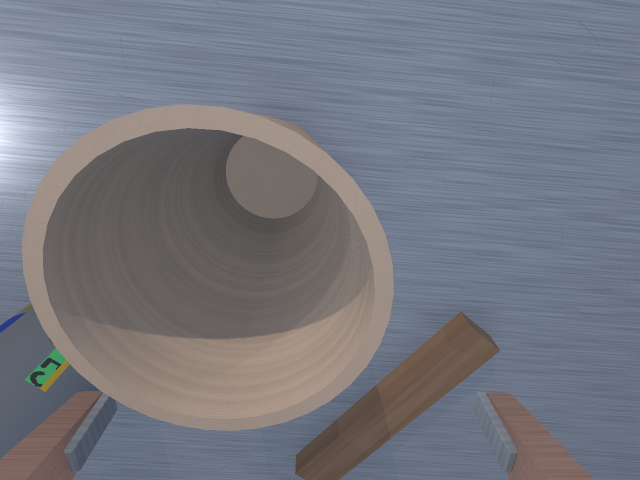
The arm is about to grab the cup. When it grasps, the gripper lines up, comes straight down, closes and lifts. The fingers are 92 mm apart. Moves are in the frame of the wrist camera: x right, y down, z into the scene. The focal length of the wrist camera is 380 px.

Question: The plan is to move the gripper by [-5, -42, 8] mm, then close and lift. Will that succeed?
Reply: Yes

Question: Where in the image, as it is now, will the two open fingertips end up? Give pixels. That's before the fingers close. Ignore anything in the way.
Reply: [111, 235] and [444, 238]

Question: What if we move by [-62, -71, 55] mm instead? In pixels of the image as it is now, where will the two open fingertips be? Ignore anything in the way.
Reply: [35, 163] and [265, 166]

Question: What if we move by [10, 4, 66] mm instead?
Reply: [222, 343] and [436, 344]

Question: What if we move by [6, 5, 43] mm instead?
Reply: [195, 362] and [444, 364]

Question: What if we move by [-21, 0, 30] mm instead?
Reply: [103, 361] and [377, 362]
